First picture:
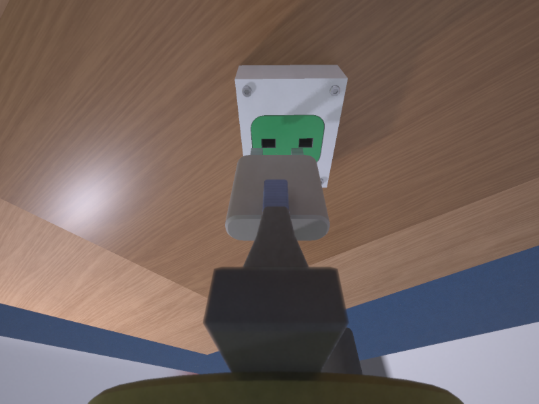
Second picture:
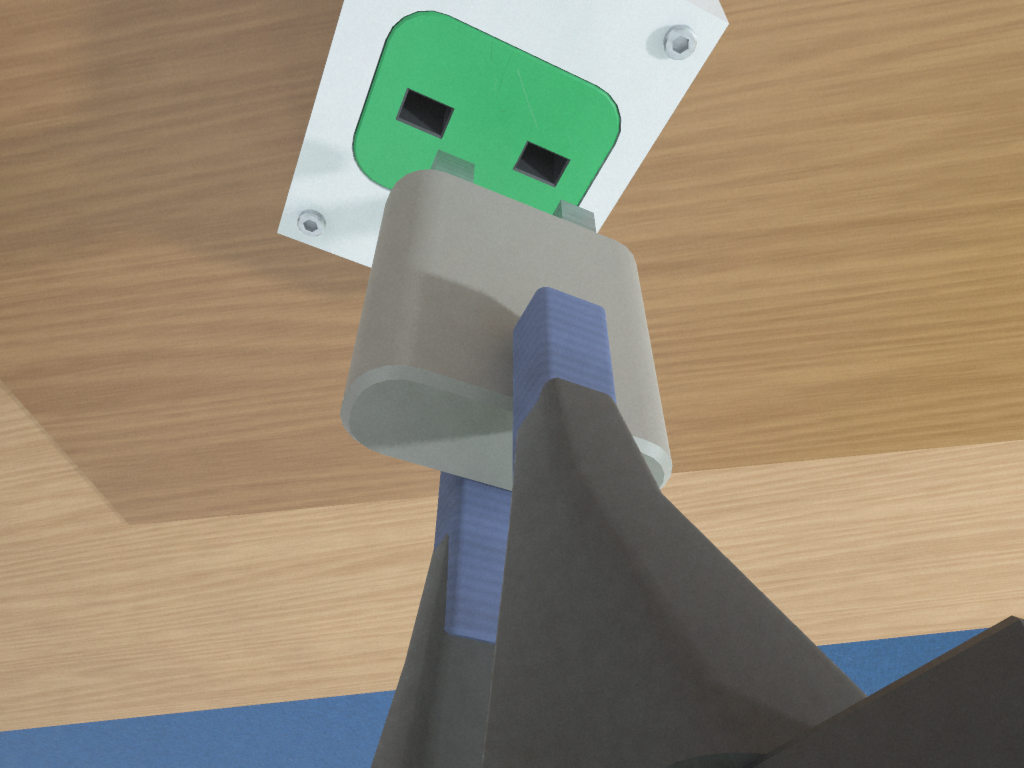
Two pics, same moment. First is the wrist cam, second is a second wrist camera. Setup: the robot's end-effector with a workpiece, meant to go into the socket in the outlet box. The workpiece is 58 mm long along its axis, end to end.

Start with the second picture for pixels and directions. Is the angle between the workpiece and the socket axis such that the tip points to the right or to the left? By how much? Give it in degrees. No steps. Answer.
1° left

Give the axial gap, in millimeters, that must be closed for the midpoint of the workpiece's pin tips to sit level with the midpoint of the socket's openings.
10.2 mm

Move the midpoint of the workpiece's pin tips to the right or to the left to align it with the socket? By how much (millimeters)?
5.7 mm left

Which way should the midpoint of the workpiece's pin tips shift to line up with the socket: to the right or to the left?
Left

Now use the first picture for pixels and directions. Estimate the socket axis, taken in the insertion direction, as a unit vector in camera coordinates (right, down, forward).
[-0.03, -0.70, 0.71]

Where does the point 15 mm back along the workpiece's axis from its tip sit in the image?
[277, 166]

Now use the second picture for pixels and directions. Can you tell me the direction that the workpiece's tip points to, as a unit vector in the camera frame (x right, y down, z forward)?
[0.00, -0.71, 0.71]

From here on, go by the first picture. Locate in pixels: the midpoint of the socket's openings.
[287, 143]

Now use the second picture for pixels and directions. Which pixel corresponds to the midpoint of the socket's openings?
[484, 139]

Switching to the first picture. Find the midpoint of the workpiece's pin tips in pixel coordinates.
[276, 150]

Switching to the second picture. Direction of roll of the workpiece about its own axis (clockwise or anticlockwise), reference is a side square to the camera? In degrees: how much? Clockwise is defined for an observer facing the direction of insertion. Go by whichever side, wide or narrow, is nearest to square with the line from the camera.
24° clockwise

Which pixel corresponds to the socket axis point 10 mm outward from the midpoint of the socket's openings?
[481, 169]

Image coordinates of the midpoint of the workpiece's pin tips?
[513, 190]

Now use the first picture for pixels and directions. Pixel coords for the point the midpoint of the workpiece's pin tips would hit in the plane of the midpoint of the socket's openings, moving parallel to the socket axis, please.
[276, 141]

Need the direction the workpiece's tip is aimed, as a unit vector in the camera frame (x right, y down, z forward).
[0.00, -0.71, 0.71]

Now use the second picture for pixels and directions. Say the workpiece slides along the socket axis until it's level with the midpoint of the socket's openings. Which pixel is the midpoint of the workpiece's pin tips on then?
[515, 159]

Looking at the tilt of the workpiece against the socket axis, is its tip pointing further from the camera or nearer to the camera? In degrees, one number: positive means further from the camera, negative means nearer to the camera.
0

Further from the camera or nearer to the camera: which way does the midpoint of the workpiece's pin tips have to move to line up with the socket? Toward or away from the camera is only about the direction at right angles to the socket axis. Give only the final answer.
Nearer

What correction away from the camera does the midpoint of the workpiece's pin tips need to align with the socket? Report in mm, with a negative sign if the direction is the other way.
-3.2

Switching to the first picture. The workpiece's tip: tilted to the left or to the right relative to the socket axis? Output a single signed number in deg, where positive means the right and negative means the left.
1
